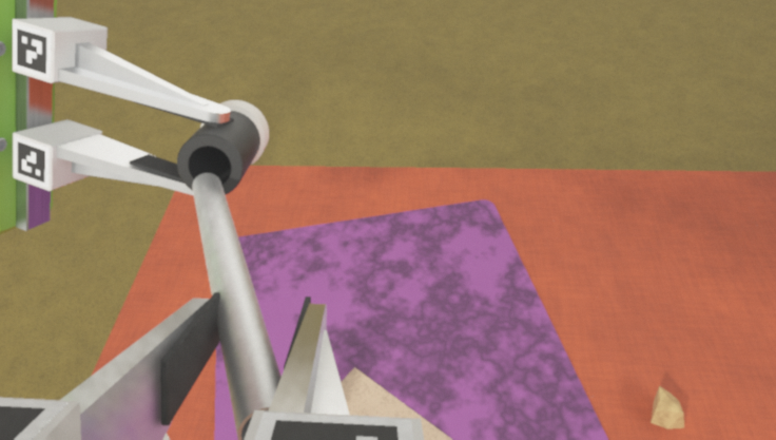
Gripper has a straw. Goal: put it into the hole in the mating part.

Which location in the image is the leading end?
(207, 186)
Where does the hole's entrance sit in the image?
(209, 166)
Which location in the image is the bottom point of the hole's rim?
(211, 187)
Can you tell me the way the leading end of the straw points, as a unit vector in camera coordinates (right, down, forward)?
[-0.30, -0.36, 0.89]
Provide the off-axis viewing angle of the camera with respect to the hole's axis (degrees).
24.1 degrees
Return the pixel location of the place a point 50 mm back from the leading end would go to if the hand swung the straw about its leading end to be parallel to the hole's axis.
(152, 262)
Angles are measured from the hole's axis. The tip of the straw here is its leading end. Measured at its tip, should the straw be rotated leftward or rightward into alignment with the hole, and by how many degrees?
Rightward, 19.3°
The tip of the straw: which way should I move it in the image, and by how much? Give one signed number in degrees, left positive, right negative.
-19.3°
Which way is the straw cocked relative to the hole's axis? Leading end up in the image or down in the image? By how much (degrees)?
Up, 0.4 degrees
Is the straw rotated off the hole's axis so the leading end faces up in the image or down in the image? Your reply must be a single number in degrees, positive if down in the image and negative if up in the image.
-0.4
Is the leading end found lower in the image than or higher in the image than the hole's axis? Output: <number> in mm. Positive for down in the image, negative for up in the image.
5.7
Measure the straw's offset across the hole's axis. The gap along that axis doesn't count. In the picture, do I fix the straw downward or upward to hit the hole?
Fix it upward in the picture.
